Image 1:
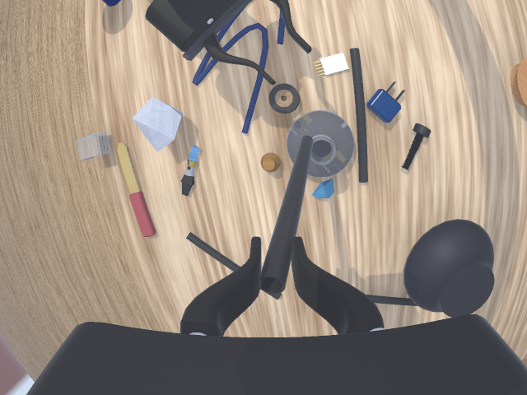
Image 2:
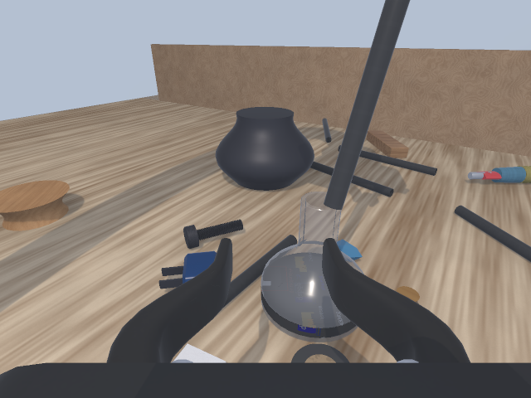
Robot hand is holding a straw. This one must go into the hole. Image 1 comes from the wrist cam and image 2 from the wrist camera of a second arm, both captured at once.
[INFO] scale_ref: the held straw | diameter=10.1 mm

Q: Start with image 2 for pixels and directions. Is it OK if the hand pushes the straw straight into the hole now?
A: No. Tilt the straw's tail end 10° to the left and 13° toward the viewer, pivoting on its tip. Shift the straw 6.3 mm to the left and 12.6 mm away from the viewer. Then slide it straight in.
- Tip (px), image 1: (306, 141)
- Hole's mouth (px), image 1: (321, 151)
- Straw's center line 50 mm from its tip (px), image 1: (300, 170)
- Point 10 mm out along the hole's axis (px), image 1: (321, 152)
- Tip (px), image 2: (332, 206)
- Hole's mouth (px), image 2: (321, 200)
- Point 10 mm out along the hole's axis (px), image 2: (323, 184)
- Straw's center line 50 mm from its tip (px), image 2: (363, 109)
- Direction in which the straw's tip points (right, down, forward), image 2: [-0.23, 0.93, 0.29]
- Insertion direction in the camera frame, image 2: [0.00, 0.89, 0.46]
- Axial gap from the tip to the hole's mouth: 3.6 mm
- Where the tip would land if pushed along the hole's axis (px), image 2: (332, 212)
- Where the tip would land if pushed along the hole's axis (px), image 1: (307, 141)
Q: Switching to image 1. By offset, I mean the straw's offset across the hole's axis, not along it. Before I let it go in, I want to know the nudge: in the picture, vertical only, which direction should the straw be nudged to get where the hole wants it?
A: Down
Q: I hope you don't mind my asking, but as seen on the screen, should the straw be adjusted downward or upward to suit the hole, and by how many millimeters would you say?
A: Downward, 7.6 mm
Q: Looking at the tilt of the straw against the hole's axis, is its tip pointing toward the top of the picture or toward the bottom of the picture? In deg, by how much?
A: Up, 16°
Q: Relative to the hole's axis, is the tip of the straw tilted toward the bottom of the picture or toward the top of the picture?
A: Up
